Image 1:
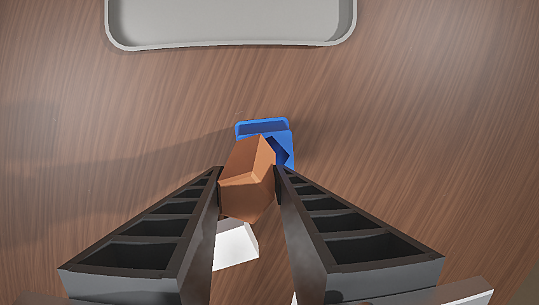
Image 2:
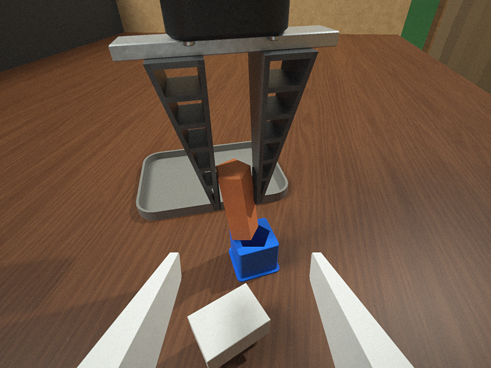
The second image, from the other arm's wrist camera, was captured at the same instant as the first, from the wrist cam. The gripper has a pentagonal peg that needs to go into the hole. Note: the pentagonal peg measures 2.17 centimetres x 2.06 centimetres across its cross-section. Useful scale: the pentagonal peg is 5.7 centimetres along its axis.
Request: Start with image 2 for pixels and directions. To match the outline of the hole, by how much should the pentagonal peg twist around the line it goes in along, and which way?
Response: Anticlockwise, 5°.

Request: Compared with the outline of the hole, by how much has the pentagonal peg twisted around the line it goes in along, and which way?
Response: Clockwise, 5°.

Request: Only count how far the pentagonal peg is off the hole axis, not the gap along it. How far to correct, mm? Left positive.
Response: -7.3 mm

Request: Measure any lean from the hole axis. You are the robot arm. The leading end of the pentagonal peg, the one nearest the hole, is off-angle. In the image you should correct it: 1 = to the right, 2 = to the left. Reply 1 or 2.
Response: 2

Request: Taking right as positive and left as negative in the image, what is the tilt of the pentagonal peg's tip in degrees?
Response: 6°

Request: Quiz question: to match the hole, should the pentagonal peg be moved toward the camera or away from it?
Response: Toward it
